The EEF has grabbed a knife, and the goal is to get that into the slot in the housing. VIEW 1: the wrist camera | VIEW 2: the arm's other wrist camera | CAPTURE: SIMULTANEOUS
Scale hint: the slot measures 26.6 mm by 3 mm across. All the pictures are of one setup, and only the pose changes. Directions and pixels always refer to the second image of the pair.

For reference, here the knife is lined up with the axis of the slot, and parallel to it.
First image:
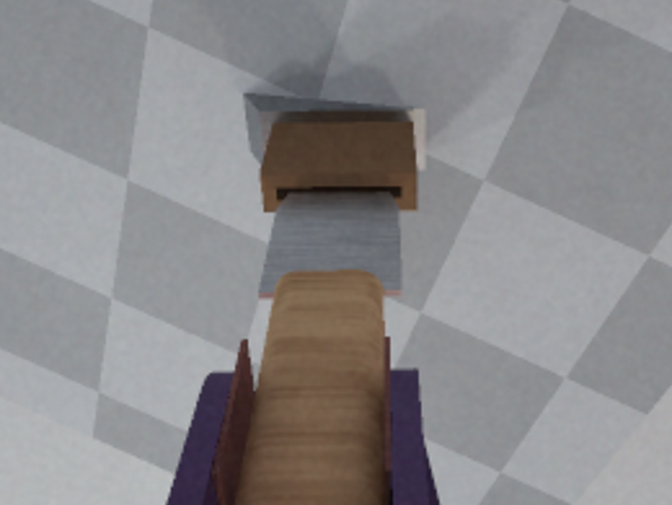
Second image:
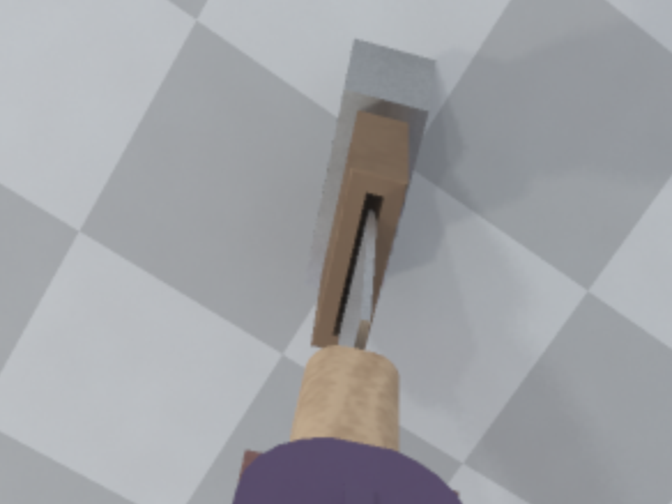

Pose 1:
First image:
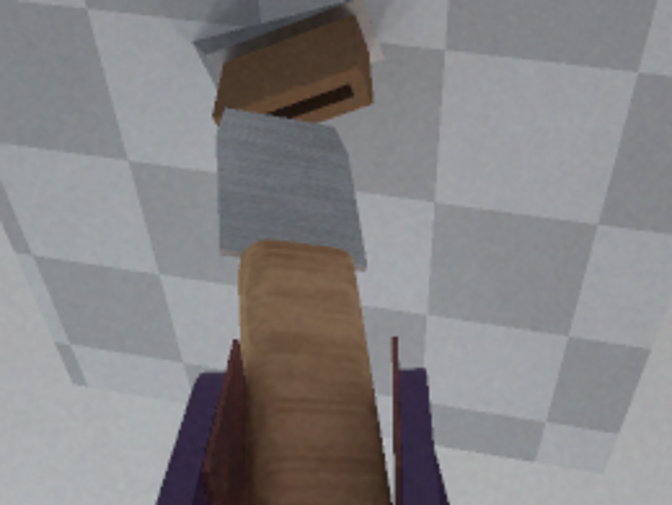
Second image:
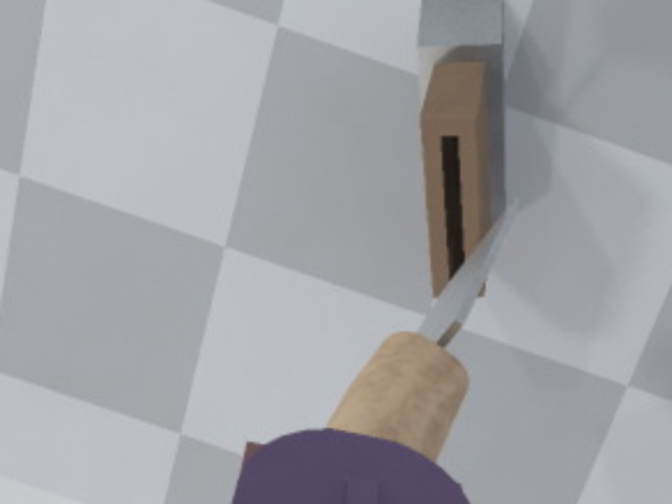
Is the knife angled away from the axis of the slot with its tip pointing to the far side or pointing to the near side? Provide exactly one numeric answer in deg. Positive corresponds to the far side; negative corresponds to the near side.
-3
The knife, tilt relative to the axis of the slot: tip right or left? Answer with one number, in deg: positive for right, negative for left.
+11
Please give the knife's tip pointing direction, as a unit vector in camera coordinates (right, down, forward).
[0.27, -0.63, 0.73]

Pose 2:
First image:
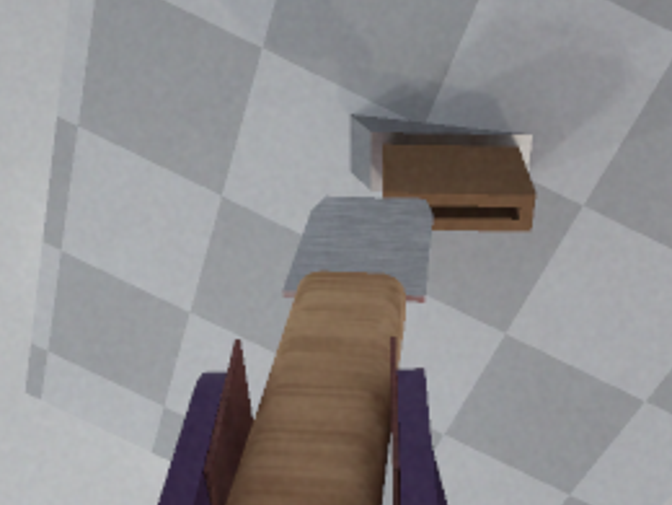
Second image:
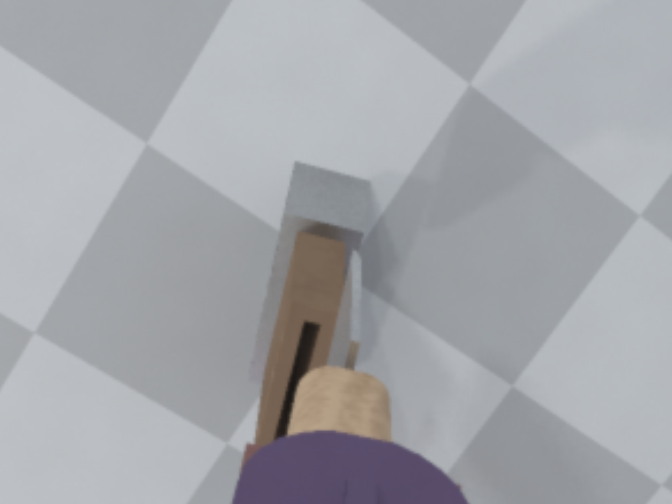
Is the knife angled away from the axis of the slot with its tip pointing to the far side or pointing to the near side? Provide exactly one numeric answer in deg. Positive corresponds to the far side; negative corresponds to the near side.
+6
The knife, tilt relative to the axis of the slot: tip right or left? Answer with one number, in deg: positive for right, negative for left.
0
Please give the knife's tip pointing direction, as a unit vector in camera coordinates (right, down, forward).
[-0.06, -0.53, 0.84]

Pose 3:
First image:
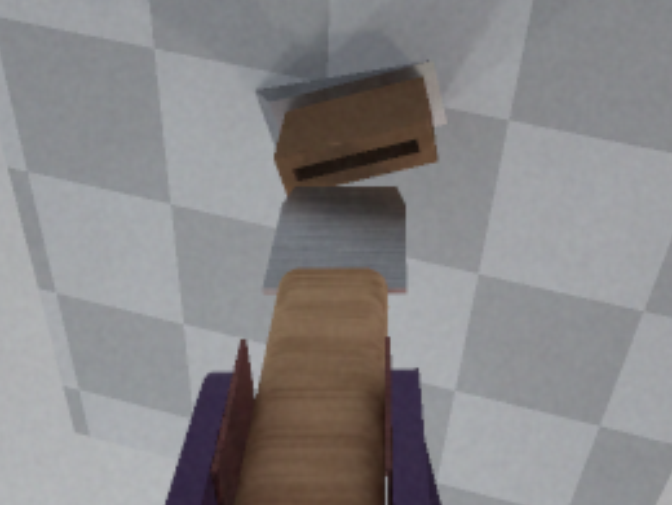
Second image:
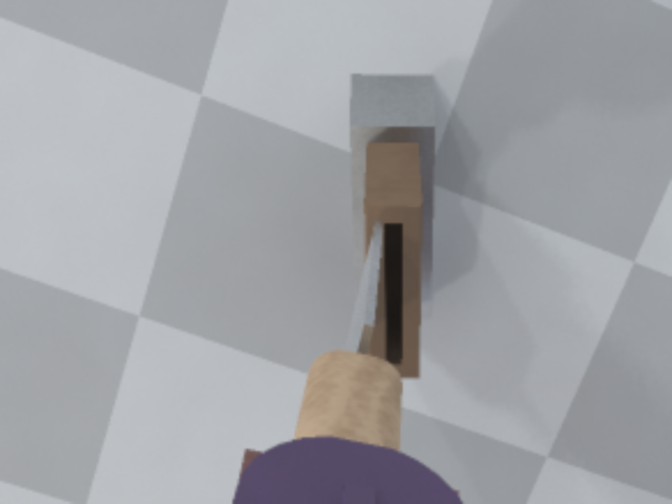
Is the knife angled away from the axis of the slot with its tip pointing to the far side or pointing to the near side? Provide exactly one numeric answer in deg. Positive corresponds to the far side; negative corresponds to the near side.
+1
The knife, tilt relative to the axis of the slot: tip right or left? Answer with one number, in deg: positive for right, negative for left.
+2
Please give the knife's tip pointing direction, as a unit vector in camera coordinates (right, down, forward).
[-0.01, -0.59, 0.81]
